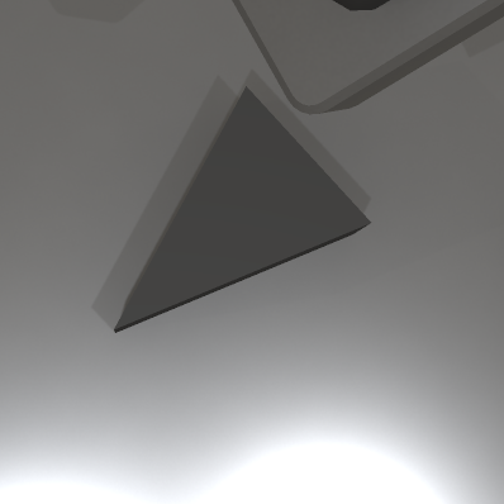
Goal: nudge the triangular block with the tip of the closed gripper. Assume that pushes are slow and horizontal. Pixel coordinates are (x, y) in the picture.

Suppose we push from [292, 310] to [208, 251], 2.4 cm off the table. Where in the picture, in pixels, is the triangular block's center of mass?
[239, 218]

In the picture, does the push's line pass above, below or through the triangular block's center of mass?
Below it

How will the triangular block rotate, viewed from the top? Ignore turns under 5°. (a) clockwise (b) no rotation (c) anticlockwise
a
